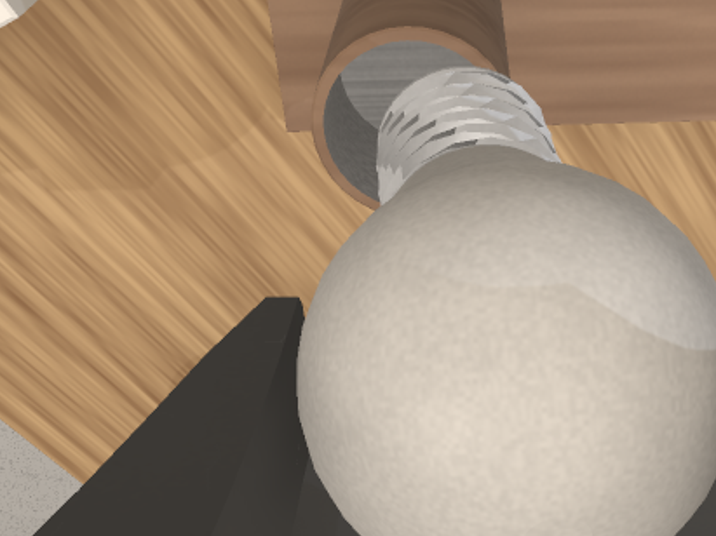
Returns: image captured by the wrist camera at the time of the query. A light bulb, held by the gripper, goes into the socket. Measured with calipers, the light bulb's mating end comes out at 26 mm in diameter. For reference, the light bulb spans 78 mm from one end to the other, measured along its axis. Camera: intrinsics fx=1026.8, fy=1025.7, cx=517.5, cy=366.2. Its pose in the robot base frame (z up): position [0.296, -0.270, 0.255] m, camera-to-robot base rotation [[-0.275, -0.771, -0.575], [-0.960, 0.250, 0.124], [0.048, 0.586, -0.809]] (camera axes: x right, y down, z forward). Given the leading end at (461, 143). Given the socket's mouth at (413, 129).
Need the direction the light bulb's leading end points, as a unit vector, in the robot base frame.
[0.09, 0.08, -0.99]
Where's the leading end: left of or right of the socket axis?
right
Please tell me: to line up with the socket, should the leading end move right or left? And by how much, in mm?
left, 7.1 mm
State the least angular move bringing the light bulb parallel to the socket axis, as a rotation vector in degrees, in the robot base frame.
[-5, 5, 0]
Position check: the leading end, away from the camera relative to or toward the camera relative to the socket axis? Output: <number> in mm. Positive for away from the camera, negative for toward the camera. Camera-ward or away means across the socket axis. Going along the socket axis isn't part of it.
1.2
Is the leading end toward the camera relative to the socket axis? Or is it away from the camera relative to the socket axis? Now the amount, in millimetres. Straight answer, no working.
away, 1.2 mm
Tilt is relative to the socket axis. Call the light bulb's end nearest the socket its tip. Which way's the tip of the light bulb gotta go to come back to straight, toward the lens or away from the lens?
Away
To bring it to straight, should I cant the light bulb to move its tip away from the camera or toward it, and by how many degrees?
Tip away from the camera, 3°
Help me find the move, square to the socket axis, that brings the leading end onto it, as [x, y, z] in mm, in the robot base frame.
[3.6, 6.3, 0.0]
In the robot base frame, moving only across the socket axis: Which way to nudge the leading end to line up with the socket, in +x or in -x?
+x
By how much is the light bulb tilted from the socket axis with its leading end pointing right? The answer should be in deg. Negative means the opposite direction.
-6
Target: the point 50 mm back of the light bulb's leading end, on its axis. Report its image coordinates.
(510, 349)
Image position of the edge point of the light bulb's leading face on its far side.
(457, 212)
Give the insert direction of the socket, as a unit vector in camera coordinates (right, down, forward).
[-0.05, -0.59, 0.81]
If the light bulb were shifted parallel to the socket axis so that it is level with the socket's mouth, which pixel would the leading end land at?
(461, 139)
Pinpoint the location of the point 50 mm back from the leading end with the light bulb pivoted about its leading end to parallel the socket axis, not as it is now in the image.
(462, 330)
